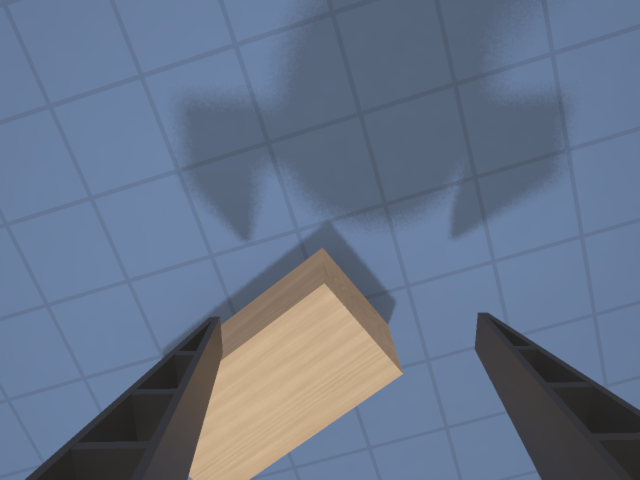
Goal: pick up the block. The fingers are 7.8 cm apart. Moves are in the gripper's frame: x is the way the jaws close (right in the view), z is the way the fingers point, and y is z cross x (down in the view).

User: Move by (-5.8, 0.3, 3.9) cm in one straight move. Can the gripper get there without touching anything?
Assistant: No

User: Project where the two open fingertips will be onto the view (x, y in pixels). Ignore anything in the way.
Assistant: (86, 296) and (292, 293)

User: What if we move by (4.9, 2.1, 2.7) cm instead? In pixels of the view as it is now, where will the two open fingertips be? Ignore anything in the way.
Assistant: (372, 351) and (583, 348)

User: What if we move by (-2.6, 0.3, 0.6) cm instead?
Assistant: (144, 336) and (389, 332)

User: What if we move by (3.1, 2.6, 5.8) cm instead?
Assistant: (321, 323) and (503, 321)
